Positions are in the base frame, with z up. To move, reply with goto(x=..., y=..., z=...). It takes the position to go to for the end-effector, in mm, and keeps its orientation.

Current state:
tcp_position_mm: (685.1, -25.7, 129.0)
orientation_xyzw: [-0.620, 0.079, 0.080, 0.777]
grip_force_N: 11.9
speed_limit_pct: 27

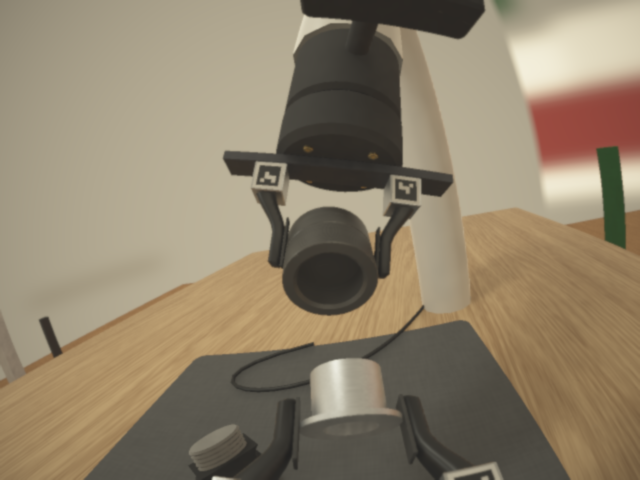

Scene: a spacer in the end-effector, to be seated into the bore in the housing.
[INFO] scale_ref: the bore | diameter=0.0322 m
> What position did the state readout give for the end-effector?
(685.1, -25.7, 129.0)
